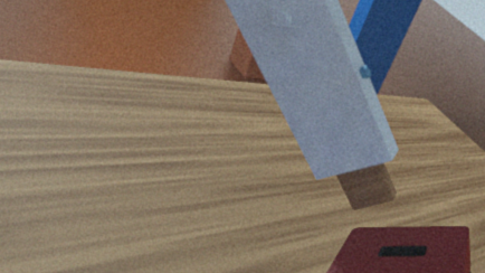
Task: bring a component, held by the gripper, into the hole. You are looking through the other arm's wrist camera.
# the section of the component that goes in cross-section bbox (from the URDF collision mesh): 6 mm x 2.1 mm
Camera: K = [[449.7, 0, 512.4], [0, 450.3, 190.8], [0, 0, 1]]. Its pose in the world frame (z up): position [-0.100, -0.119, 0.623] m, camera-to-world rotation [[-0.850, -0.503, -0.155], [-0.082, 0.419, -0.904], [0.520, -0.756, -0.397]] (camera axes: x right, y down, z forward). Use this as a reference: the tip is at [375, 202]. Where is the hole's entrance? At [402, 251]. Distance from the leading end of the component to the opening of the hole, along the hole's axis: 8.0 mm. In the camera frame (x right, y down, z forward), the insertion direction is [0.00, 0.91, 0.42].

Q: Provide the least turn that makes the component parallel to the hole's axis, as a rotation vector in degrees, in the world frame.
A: [3, -15, -2]
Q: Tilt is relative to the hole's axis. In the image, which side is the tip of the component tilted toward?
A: Right
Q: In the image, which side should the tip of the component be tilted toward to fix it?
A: Left
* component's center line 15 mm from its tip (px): [328, 97]
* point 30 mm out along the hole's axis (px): [376, 32]
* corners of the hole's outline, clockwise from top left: [381, 246], [427, 245], [425, 256], [376, 257]
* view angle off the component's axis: 68.9°
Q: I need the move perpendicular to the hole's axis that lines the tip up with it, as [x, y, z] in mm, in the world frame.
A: [-2.5, -0.4, 1.5]
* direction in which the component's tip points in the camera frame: [0.26, 0.86, 0.43]
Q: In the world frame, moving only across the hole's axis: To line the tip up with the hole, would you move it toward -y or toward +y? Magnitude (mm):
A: 0 mm
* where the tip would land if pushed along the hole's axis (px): [382, 251]
